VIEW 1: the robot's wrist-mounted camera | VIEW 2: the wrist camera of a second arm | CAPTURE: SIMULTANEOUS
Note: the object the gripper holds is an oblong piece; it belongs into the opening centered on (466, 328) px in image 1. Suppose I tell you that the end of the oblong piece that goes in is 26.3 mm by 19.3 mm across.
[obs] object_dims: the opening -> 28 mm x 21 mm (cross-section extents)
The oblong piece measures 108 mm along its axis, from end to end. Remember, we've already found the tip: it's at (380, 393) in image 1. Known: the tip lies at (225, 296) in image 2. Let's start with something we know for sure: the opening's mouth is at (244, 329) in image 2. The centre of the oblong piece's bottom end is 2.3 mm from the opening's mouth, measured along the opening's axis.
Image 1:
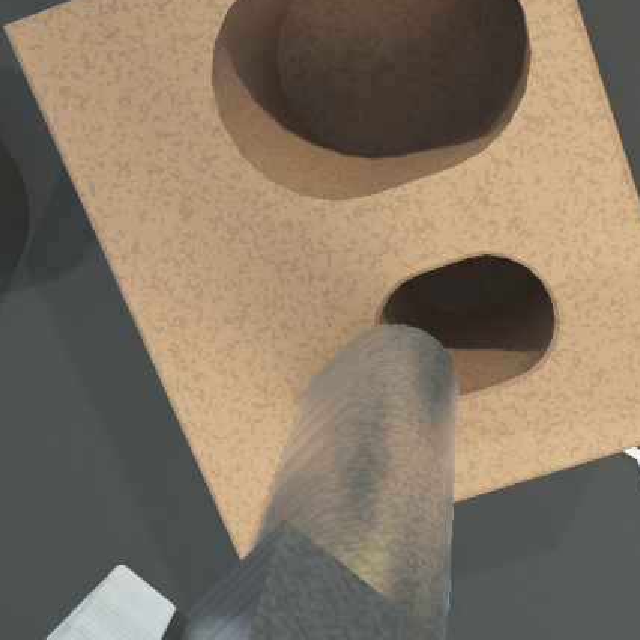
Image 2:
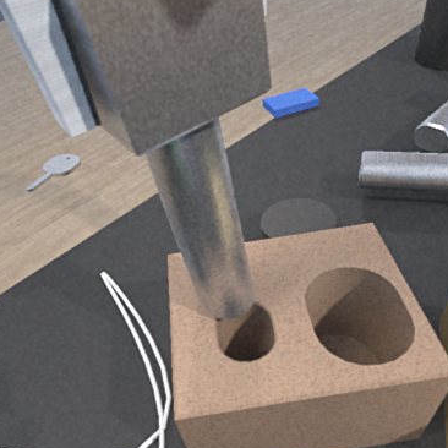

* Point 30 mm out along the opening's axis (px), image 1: (457, 401)
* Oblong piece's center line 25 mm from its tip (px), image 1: (364, 476)
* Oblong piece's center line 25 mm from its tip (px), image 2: (212, 248)
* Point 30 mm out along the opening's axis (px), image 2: (238, 270)
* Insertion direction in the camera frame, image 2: [0.09, 0.64, 0.77]
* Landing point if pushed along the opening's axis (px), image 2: (226, 300)
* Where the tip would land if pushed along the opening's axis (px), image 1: (382, 388)

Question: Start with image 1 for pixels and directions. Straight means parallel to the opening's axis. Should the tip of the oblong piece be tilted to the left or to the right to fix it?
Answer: The tip should be tilted to the right.

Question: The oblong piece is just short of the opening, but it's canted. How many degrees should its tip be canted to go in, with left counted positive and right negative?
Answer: -3°

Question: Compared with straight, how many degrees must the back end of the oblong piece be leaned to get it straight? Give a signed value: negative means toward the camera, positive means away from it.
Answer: -4°

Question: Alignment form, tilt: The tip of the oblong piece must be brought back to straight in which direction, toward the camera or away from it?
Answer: The tip must be brought back 4° away from the camera.

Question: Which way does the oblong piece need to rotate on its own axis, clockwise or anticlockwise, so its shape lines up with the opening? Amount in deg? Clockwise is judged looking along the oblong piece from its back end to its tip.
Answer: 27 degrees clockwise

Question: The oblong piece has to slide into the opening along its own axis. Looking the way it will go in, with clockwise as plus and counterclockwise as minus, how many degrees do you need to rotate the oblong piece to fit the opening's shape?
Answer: +27°

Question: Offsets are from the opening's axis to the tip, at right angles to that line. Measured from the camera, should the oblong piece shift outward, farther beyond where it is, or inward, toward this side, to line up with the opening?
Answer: Inward

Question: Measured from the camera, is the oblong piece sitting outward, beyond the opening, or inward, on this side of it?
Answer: Outward

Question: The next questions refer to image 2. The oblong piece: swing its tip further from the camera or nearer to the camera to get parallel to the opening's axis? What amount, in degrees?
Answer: 0 degrees
